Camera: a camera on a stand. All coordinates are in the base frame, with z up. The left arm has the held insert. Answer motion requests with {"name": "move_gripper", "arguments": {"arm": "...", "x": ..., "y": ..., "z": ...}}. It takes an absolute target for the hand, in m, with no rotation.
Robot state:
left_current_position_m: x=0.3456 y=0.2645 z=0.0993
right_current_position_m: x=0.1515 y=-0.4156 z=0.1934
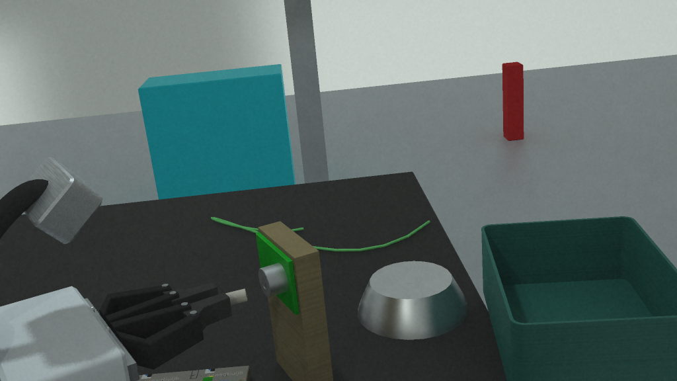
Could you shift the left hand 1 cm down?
{"name": "move_gripper", "arguments": {"arm": "left", "x": 0.3456, "y": 0.2645, "z": 0.0893}}
